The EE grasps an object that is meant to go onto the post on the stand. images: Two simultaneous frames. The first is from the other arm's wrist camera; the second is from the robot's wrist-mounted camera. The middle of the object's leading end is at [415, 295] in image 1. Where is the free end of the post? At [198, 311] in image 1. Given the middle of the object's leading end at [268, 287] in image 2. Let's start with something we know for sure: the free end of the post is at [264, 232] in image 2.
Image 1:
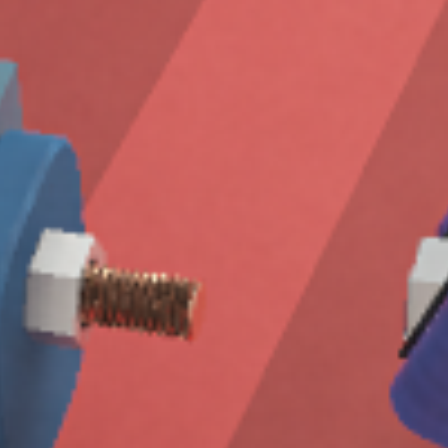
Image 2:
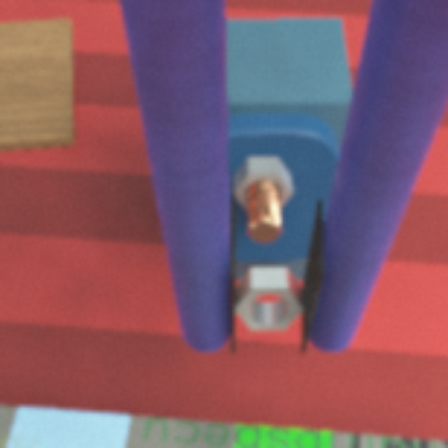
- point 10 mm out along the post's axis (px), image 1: [303, 328]
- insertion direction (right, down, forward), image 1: [-0.96, -0.13, 0.23]
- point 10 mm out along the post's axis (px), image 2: [266, 271]
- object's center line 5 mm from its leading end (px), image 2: [268, 309]
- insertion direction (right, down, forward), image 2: [-0.01, -0.80, 0.60]
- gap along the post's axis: 20.6 mm
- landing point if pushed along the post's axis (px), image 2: [264, 203]
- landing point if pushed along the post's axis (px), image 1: [195, 260]
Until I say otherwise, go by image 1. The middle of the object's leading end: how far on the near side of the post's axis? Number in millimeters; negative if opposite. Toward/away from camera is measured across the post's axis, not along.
5.0
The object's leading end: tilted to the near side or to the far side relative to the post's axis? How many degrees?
far side, 2.0 degrees
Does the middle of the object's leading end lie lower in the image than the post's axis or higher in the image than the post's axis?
higher
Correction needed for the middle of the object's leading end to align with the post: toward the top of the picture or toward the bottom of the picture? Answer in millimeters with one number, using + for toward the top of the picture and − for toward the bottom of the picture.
-4.5
